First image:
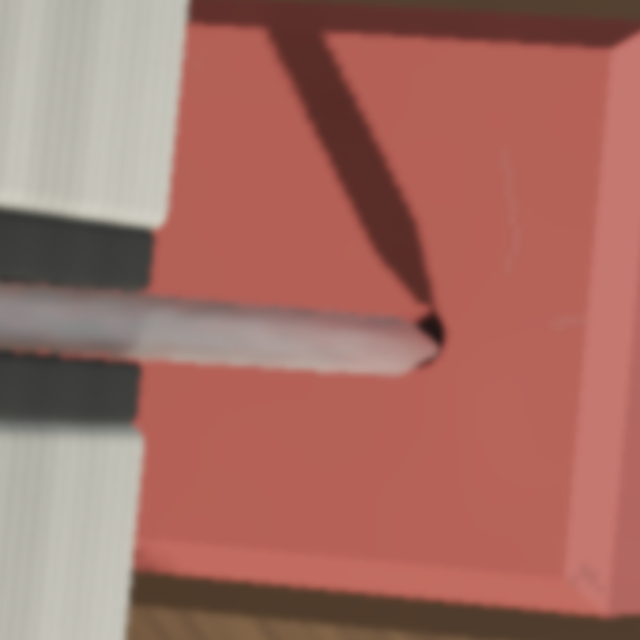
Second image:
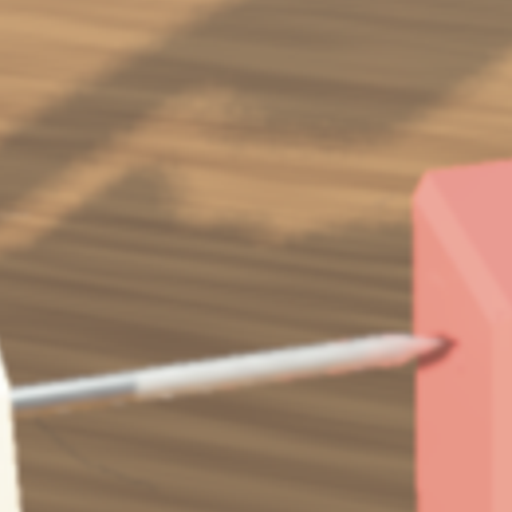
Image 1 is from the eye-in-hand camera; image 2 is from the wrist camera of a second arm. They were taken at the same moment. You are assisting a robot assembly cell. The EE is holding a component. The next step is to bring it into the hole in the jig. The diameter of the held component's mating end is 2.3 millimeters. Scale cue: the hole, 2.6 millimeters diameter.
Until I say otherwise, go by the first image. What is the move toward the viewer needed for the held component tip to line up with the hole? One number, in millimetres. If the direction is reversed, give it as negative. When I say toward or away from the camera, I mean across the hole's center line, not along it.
-1.6
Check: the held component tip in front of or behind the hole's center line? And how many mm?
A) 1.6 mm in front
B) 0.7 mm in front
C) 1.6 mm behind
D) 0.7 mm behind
A
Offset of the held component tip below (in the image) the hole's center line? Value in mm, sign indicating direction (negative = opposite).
0.4
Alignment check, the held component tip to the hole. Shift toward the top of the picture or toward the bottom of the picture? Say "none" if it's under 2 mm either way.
none
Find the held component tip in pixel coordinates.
(435, 349)
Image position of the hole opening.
(416, 336)
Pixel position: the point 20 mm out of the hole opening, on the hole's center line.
(148, 313)
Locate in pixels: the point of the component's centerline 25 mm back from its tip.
(86, 321)
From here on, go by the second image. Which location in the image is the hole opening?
(457, 355)
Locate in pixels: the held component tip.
(442, 342)
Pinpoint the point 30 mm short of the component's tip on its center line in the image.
(46, 399)
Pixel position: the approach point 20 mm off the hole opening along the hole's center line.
(197, 393)
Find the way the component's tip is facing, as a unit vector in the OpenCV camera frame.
[0.98, -0.14, 0.14]
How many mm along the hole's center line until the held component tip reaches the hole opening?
1.3 mm
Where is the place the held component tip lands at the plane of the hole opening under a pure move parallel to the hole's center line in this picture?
(459, 340)
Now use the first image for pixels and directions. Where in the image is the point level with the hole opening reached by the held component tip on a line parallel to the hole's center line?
(451, 350)
